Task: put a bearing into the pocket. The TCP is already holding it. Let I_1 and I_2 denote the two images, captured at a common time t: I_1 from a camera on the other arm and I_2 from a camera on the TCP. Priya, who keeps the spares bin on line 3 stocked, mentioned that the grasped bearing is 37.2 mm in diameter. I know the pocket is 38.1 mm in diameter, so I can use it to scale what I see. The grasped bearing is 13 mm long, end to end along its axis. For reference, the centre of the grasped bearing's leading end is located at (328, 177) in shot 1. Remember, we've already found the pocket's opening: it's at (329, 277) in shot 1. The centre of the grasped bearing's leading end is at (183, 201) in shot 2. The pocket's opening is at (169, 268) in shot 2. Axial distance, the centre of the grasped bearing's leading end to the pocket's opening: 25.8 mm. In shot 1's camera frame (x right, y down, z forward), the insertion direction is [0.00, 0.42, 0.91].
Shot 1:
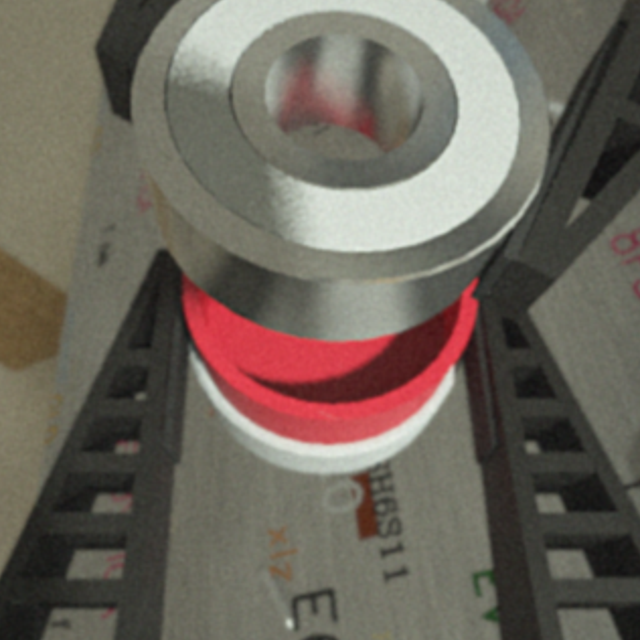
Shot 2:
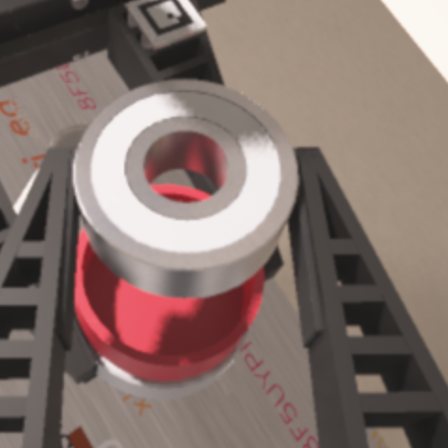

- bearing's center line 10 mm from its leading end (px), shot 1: (341, 113)
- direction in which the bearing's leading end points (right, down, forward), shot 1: [-0.07, 0.39, 0.92]
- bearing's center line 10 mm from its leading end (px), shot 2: (185, 173)
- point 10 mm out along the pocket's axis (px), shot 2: (173, 249)
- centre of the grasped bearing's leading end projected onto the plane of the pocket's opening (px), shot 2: (170, 257)
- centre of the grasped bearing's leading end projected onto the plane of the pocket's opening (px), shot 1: (320, 289)

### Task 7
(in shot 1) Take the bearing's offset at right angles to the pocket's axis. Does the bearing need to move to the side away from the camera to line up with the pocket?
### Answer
Yes

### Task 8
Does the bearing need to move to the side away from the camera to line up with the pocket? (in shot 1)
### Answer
Yes

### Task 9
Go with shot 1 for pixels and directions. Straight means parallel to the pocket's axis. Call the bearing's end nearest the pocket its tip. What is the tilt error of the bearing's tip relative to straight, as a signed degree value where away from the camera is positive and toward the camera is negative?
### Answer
+1.6°

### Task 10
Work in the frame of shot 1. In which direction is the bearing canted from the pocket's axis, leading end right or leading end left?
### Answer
left
